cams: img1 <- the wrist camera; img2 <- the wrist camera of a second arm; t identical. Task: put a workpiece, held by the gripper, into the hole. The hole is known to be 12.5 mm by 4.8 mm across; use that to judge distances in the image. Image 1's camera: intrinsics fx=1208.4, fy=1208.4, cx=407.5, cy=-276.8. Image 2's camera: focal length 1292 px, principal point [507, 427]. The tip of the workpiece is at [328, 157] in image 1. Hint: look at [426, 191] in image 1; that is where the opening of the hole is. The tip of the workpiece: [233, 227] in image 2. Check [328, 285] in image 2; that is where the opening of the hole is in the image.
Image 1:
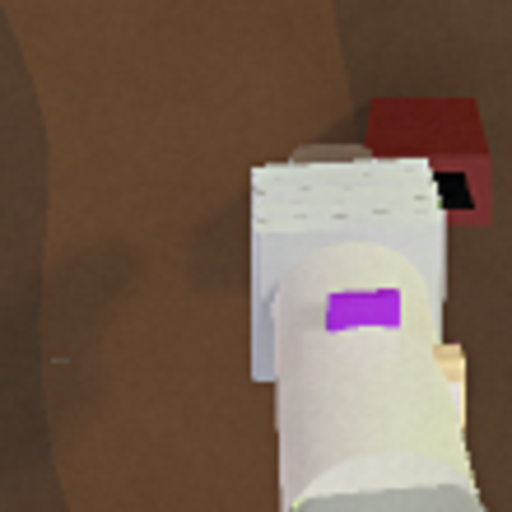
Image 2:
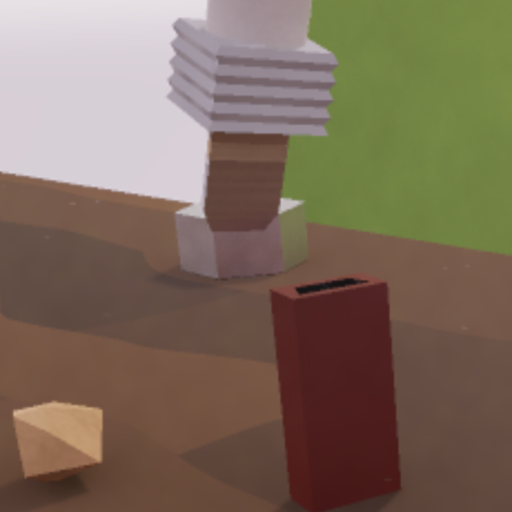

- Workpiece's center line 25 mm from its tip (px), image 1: [346, 278]
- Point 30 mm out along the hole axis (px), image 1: [431, 277]
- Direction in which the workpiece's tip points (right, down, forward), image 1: [-0.14, -0.13, 0.98]
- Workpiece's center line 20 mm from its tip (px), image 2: [248, 97]
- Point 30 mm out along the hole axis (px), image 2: [312, 87]
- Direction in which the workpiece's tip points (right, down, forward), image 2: [-0.20, 0.88, 0.43]
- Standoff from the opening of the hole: 0.0098 m
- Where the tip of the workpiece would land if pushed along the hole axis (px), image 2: [240, 290]
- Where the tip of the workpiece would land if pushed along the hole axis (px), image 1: [333, 136]
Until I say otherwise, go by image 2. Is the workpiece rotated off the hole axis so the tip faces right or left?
Left
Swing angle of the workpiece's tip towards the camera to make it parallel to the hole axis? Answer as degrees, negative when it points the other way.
9
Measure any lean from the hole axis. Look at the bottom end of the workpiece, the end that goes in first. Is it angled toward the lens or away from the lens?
away
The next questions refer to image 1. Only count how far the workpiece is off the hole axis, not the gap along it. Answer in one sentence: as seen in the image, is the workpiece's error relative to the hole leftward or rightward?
Its error is leftward.
